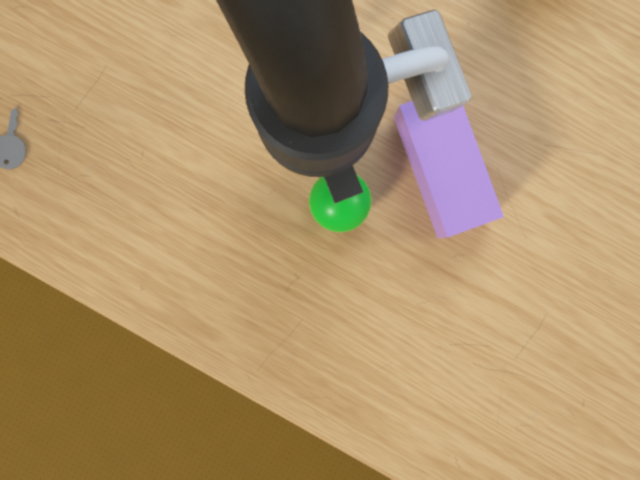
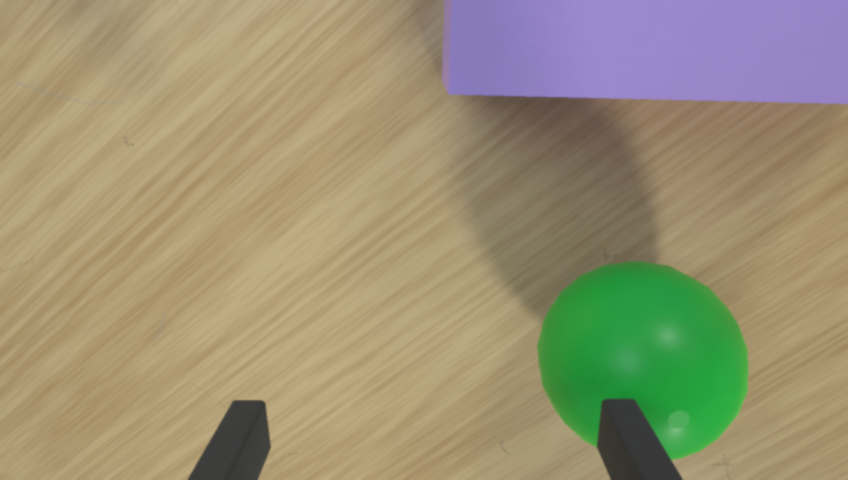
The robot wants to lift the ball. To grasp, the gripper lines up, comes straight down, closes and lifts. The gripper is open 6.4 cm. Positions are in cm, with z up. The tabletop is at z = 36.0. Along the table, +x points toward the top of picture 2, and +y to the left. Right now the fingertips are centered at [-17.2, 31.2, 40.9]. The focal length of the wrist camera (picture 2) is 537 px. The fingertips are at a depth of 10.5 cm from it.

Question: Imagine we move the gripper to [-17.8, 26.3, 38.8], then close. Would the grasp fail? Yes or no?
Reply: No

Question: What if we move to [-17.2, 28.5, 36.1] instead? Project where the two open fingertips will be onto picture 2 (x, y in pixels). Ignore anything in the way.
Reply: [414, 312] and [643, 311]

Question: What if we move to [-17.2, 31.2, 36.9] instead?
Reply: [311, 326] and [552, 325]
